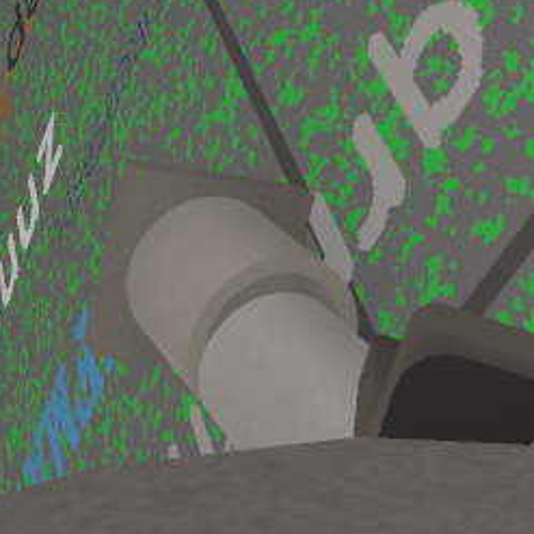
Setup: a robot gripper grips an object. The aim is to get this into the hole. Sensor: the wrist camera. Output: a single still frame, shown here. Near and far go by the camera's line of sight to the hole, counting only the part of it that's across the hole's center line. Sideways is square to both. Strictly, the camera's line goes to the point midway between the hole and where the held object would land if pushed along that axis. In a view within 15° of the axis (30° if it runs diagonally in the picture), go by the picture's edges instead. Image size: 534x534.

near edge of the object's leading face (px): (225,319)
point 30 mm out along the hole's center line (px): (409,477)
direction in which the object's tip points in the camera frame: [-0.51, -0.51, 0.69]
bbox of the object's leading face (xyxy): [199, 292, 341, 434]
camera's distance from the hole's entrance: 12.2 cm
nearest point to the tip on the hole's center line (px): (301,369)

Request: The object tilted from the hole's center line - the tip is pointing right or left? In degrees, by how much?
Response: 0 degrees

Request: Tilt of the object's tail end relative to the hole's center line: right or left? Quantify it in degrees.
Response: 0 degrees
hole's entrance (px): (275,344)

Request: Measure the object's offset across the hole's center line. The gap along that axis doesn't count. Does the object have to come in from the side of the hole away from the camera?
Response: No

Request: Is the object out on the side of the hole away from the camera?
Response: No
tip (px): (272,365)
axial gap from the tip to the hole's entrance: 6.8 mm
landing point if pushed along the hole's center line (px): (246,339)

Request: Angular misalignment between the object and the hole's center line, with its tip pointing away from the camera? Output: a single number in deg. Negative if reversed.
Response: 0
